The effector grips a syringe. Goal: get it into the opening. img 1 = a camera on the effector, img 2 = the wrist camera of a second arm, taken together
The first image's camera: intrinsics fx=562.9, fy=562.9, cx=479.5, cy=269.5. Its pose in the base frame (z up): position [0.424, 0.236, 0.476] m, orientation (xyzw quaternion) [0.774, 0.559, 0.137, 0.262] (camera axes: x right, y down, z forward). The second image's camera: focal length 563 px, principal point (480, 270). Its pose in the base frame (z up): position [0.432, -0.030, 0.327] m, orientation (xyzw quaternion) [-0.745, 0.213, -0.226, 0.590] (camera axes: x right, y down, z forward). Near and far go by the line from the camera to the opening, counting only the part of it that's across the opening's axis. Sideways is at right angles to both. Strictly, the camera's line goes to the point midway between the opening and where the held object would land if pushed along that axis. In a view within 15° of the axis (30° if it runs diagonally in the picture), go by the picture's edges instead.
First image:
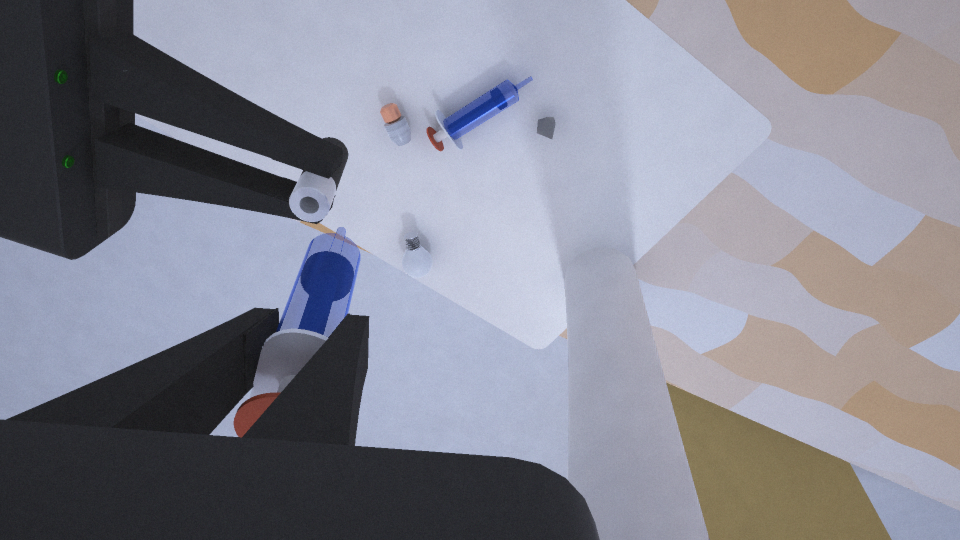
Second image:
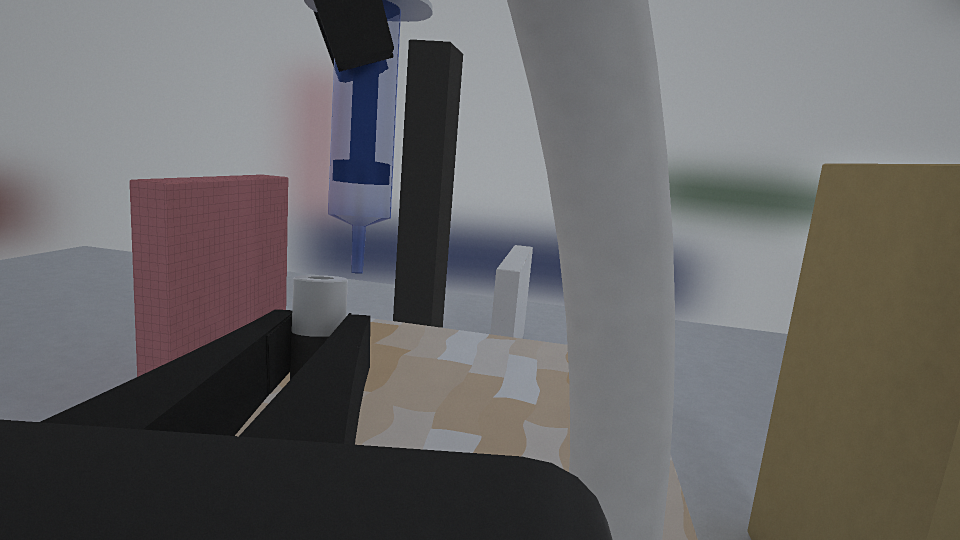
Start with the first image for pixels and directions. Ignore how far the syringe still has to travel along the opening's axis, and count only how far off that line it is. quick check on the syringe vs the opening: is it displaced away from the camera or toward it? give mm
away from the camera, 5.4 mm

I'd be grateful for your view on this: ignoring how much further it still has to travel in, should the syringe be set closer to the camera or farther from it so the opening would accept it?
closer

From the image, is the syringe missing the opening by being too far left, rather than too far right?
No

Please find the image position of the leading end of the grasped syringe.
(341, 230)

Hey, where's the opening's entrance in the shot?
(309, 205)

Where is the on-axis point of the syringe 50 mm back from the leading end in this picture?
(317, 309)

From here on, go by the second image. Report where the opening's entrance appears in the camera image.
(321, 277)

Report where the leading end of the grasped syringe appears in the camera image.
(357, 272)

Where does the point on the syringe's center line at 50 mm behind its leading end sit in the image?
(364, 112)

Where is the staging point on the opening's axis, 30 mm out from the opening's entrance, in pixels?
(325, 174)

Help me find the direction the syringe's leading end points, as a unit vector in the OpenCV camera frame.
[-0.06, 1.00, 0.08]

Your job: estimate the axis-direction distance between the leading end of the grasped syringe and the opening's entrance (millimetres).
0.8 mm

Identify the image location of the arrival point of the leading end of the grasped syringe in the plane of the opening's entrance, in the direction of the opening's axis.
(357, 275)

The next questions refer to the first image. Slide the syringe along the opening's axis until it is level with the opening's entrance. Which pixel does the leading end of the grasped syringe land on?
(341, 229)
